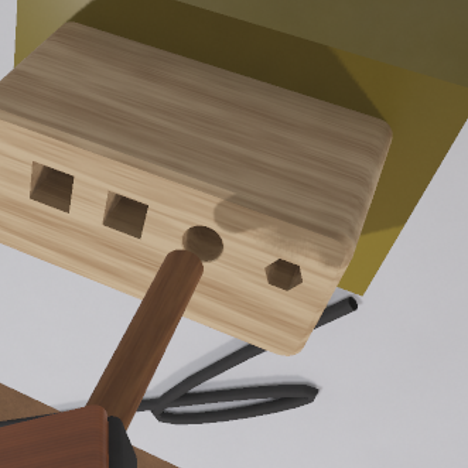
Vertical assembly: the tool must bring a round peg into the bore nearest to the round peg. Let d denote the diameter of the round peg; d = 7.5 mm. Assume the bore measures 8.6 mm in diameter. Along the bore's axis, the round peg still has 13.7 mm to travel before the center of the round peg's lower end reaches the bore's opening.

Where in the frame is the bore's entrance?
x=202, y=244
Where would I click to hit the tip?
x=183, y=265
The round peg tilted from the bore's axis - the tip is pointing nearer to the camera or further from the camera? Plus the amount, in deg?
Nearer, 1.9°
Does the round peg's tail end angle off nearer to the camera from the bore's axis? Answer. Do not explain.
No
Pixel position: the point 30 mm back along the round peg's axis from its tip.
x=125, y=379
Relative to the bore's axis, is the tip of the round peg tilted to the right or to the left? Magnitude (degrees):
Left, 1.7°
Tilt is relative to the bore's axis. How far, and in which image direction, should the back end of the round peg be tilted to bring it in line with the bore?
1.7° to the left
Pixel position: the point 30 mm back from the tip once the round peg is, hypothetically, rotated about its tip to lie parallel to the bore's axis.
x=122, y=373
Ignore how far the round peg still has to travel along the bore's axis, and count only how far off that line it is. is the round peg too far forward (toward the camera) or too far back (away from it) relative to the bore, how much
too far forward, 4.6 mm
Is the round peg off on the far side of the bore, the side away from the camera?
No
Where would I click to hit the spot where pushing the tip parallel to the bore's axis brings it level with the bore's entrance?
x=206, y=225
